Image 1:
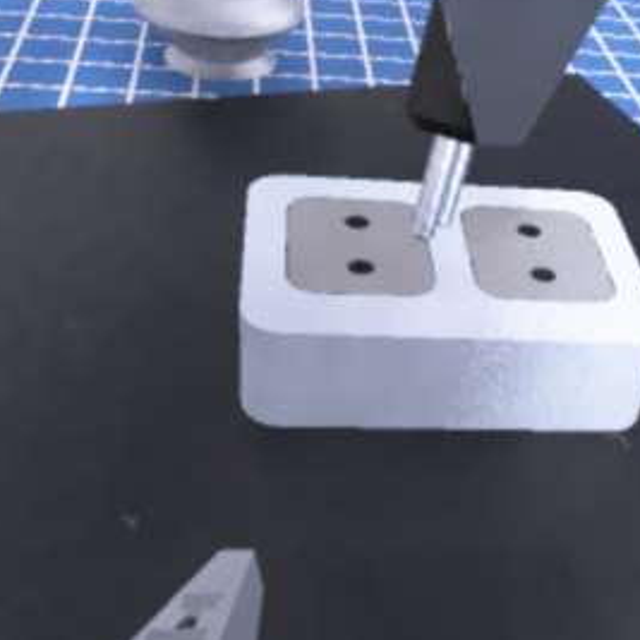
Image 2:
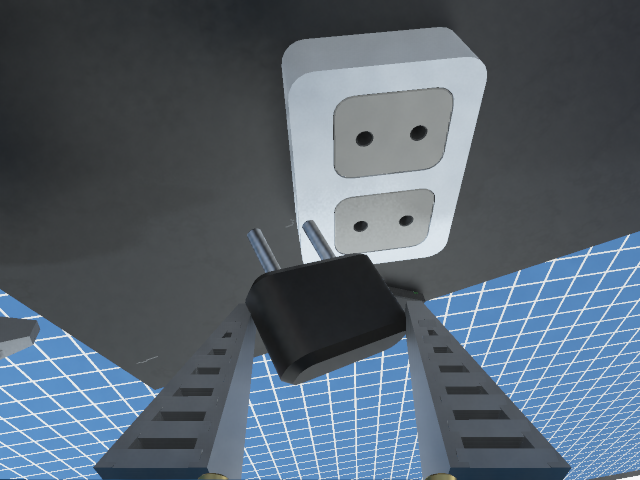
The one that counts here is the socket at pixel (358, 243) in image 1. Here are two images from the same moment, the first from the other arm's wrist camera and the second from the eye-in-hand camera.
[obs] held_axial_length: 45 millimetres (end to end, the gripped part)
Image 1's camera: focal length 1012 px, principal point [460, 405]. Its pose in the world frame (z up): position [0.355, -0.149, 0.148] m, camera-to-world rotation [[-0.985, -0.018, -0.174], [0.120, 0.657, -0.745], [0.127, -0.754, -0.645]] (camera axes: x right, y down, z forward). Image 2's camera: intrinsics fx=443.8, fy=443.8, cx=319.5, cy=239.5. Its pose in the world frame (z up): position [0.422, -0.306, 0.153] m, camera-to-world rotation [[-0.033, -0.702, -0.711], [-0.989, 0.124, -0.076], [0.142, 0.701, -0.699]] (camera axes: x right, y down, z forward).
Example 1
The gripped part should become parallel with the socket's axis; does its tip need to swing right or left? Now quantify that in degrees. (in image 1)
Right, 10°
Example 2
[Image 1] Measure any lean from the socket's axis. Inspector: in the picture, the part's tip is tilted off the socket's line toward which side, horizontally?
Left
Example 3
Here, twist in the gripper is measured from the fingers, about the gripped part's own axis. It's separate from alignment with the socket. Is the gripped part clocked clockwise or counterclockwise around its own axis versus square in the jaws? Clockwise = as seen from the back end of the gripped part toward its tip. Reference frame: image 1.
Clockwise
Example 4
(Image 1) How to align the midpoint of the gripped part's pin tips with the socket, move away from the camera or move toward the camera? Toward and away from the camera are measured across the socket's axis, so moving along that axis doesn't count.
Away
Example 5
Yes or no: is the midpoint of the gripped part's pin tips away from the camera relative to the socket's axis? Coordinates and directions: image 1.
No
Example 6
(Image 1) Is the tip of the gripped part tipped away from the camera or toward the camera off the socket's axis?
Toward
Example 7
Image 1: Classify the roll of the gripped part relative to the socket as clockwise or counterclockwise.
Clockwise
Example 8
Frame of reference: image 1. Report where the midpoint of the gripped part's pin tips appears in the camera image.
[430, 230]
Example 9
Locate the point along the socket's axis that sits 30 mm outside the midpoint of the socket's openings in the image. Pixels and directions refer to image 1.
[368, 120]
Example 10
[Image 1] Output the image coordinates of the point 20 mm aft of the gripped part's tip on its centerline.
[462, 119]
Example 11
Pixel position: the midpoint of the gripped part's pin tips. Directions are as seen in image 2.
[281, 227]
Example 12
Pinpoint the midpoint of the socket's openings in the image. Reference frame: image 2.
[391, 136]
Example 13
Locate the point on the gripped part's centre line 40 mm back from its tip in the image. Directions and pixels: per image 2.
[344, 340]
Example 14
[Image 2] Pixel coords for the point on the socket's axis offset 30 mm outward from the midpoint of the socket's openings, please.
[417, 190]
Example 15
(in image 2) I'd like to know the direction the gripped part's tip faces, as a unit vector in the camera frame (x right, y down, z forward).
[-0.46, -0.76, 0.47]
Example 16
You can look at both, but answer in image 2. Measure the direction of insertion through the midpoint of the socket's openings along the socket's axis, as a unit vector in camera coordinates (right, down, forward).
[-0.14, -0.70, 0.70]
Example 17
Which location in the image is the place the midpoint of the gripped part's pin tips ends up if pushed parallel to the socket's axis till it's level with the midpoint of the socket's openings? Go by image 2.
[274, 170]
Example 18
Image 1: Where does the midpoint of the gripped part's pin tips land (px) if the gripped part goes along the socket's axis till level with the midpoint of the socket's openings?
[414, 358]
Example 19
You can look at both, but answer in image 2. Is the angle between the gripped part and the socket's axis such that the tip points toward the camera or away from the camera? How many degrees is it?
Toward, 17°
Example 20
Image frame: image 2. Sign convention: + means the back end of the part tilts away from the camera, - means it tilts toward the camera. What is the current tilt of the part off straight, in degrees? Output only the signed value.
+17
